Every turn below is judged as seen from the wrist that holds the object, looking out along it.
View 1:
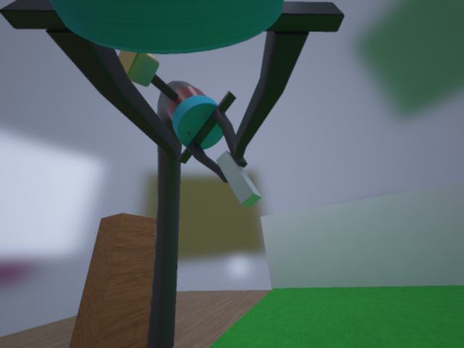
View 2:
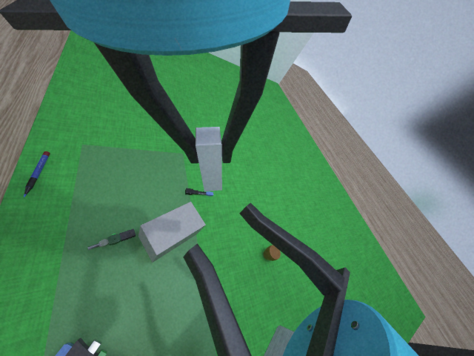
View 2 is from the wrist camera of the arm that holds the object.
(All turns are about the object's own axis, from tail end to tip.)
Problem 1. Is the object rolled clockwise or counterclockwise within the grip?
Counterclockwise
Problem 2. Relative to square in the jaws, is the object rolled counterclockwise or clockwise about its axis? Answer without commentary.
Counterclockwise
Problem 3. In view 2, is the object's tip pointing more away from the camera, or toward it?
Away
